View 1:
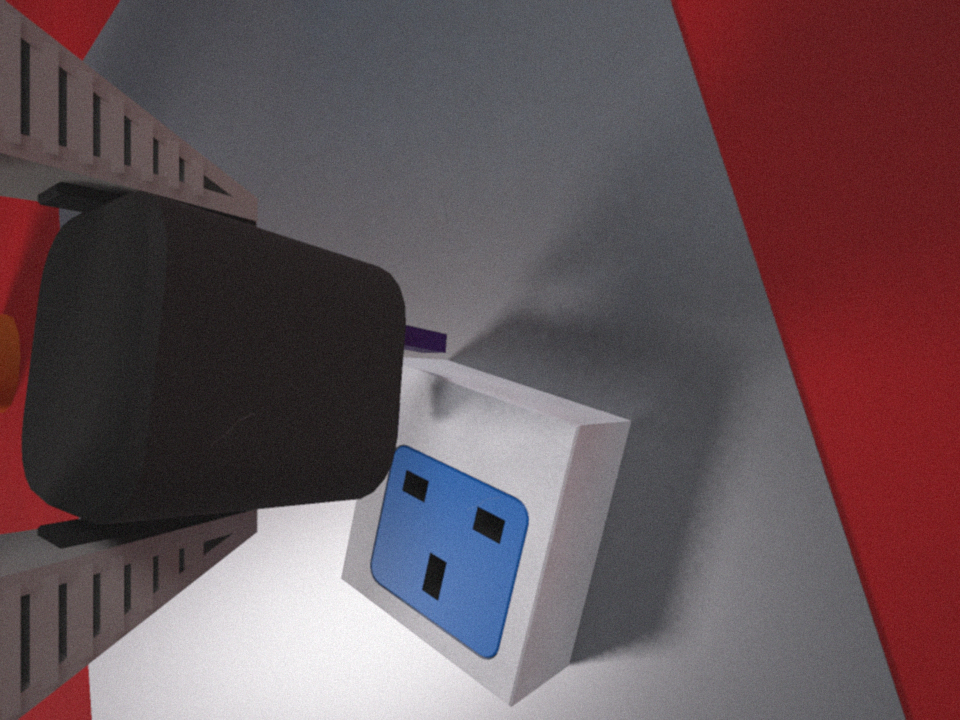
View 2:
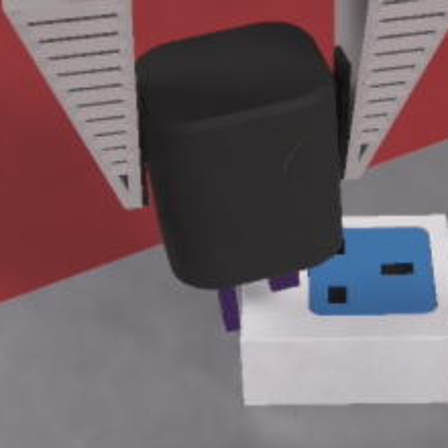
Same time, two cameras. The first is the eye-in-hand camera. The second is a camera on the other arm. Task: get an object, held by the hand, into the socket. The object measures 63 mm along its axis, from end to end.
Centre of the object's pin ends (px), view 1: [396, 387]
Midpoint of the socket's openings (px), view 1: [441, 544]
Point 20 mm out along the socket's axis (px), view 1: [372, 565]
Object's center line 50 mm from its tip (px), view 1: [169, 363]
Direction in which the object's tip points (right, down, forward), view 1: [0.60, 0.10, 0.79]
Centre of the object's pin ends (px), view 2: [257, 292]
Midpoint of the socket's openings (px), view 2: [370, 269]
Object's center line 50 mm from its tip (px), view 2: [235, 121]
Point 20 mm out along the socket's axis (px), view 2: [373, 207]
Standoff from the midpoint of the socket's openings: 5.9 mm
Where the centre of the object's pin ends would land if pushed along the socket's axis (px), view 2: [258, 310]
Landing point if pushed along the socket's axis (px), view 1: [415, 387]
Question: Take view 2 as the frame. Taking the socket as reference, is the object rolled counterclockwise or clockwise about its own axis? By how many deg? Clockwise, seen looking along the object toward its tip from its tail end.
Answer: Counterclockwise, 14°
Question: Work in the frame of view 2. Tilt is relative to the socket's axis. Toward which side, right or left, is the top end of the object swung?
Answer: left
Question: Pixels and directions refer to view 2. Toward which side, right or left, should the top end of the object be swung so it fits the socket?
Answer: right
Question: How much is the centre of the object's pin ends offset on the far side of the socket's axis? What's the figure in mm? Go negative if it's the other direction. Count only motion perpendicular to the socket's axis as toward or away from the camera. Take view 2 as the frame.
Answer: -17.6
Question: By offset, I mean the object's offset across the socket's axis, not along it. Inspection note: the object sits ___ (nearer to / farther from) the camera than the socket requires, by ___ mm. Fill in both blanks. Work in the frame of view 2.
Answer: Nearer to, 17.6 mm
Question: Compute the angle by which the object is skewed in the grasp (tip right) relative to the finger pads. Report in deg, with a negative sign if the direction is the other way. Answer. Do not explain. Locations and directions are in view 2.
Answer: +6
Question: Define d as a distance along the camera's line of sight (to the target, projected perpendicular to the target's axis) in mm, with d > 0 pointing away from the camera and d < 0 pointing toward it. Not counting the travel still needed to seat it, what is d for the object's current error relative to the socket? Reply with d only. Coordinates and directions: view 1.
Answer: 2.0
